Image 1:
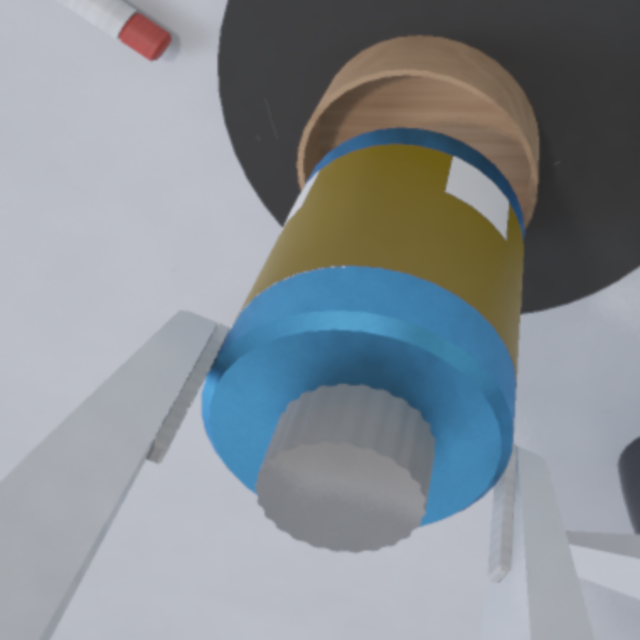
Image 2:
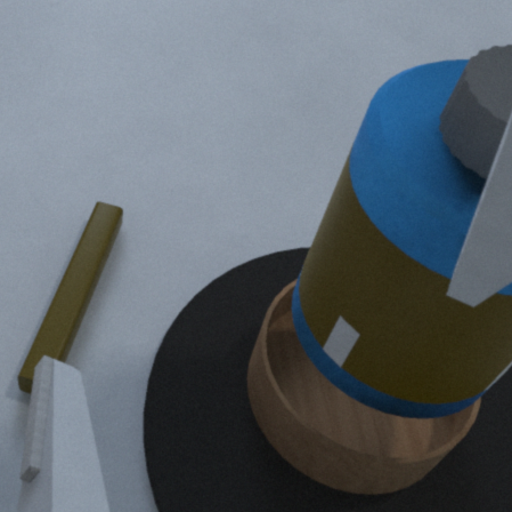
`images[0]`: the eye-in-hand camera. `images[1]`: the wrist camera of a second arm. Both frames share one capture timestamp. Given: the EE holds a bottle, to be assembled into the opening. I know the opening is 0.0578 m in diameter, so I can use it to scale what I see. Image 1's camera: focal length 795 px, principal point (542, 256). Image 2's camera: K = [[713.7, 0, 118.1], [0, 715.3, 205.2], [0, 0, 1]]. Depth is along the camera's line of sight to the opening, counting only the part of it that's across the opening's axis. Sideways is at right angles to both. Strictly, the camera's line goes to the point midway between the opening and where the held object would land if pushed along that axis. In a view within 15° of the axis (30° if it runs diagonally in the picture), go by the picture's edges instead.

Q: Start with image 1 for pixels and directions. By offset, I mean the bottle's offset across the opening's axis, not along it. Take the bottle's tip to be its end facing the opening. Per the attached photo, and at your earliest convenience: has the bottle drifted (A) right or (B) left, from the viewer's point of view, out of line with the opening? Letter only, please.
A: A
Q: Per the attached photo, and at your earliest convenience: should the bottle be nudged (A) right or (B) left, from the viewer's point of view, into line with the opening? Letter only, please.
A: B
